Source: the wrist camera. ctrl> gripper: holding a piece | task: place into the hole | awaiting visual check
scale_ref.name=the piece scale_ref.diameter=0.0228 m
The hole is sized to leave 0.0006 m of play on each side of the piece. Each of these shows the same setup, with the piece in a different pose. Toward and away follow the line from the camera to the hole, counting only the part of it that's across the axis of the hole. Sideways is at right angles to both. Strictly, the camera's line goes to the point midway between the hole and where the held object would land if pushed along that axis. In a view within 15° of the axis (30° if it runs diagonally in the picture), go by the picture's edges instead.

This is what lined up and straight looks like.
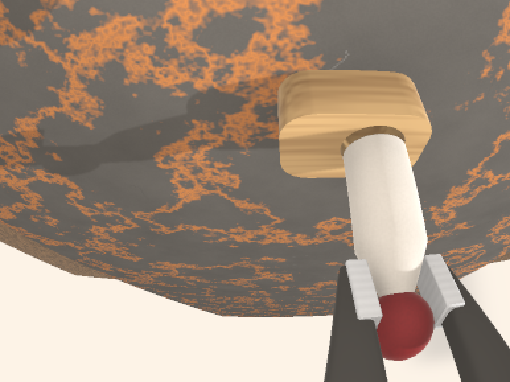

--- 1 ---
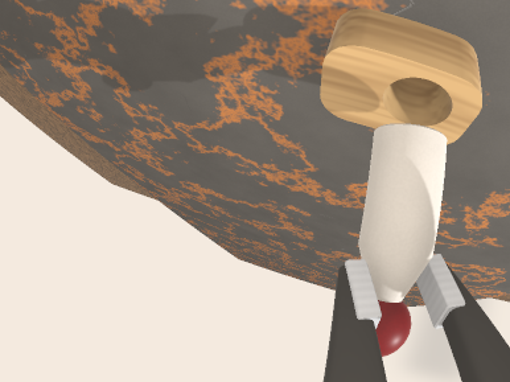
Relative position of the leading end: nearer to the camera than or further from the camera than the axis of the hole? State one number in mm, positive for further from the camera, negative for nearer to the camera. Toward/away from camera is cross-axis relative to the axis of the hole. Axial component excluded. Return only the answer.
-2

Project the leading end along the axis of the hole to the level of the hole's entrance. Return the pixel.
[414, 100]

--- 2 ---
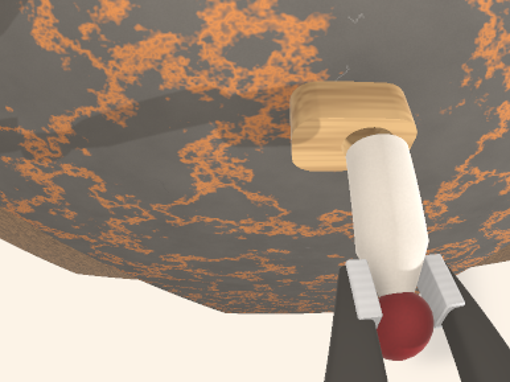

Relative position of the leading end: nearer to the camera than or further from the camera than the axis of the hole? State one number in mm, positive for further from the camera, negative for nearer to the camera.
-18

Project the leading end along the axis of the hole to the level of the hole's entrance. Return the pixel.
[368, 117]

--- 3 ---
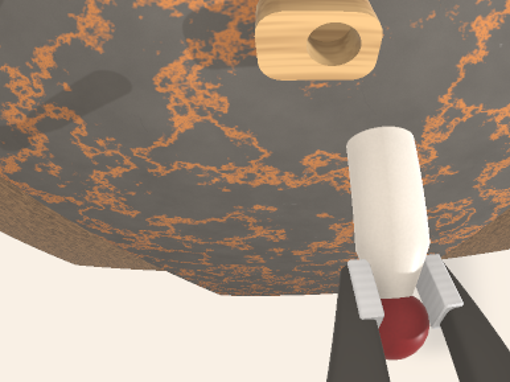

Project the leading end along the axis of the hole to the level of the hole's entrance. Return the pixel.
[353, 46]

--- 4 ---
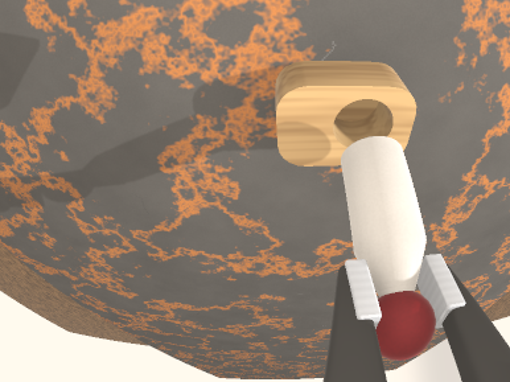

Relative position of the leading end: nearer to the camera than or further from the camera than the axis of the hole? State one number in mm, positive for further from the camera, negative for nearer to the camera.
3

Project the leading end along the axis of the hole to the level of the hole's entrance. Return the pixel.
[363, 132]
